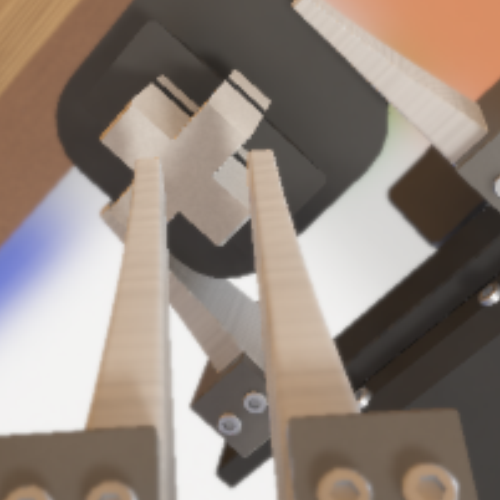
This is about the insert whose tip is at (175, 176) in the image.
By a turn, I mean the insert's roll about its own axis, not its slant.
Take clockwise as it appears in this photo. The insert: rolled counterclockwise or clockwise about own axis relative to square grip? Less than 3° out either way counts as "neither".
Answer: neither
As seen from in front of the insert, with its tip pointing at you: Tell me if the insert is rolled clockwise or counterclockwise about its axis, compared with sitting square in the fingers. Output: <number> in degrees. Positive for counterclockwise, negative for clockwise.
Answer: 1
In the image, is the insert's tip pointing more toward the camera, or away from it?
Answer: Toward
